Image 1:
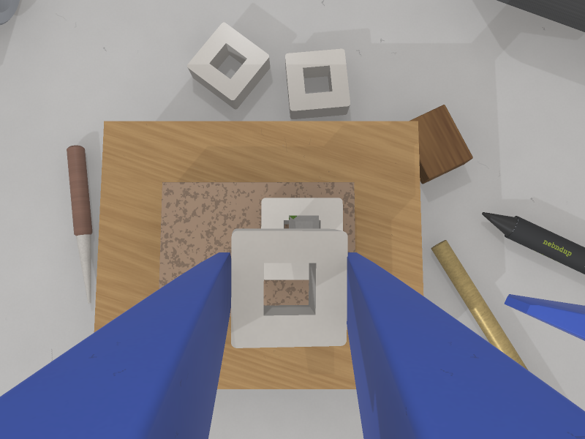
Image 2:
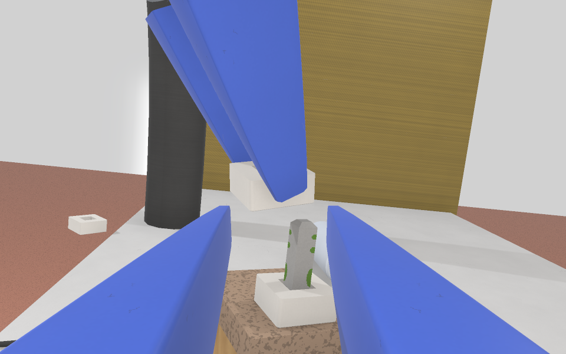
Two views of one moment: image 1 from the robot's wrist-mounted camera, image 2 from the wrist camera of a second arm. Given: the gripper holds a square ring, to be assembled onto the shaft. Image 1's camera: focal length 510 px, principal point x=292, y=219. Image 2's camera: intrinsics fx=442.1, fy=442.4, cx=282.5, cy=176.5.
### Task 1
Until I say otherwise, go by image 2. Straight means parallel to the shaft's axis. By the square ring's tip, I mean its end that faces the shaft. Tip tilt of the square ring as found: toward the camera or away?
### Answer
As found, the tip is tilted 9° away from the camera.

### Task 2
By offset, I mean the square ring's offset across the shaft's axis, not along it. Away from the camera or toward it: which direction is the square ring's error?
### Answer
Toward the camera.

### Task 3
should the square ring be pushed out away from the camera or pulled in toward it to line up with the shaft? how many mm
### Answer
pushed out away from the camera, 2 mm

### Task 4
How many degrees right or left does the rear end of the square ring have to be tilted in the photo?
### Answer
5° right.

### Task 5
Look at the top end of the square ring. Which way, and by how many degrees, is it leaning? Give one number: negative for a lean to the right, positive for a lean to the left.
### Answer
+5°
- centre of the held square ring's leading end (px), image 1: x=285, y=281
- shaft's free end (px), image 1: x=304, y=229
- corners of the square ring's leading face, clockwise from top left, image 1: x=232, y=228, x=337, y=228, x=336, y=333, x=231, y=335
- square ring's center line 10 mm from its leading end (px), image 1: x=288, y=287
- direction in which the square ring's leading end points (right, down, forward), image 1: [-0.10, -0.03, 0.99]
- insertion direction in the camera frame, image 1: [0.00, 0.12, 0.99]
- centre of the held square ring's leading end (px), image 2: x=270, y=196
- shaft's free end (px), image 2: x=304, y=220
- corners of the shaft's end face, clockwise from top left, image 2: x=296, y=219, x=306, y=219, x=311, y=221, x=301, y=221
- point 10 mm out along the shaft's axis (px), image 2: x=307, y=197
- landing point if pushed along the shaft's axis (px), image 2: x=268, y=217
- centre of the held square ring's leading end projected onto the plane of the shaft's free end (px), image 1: x=285, y=281

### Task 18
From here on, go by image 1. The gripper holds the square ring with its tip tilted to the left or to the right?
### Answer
The tip is tilted to the left.

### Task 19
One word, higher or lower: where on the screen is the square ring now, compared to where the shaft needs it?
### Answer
lower

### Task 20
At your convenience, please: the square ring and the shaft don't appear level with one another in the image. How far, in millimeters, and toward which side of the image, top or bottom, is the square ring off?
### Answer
Toward the bottom, 15 mm
